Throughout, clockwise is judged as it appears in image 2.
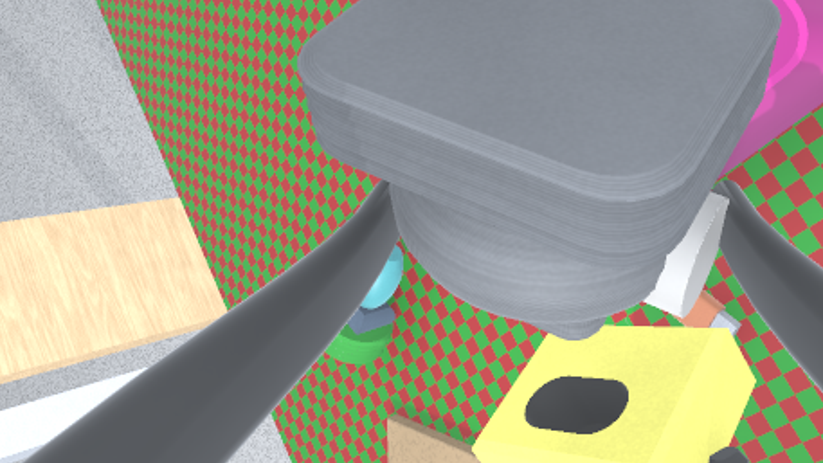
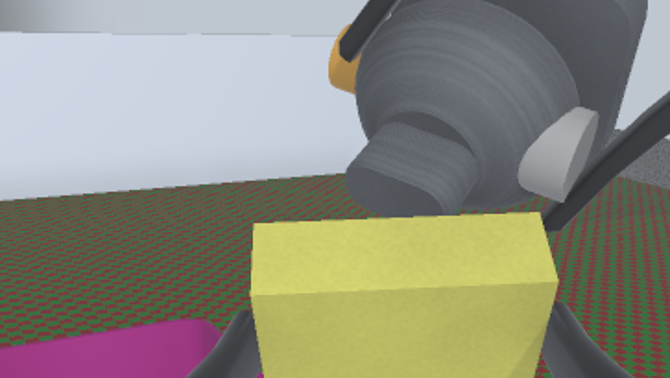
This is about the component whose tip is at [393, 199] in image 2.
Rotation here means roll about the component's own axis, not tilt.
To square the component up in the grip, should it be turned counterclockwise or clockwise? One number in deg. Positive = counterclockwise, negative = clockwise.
-28
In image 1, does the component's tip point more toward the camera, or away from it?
away
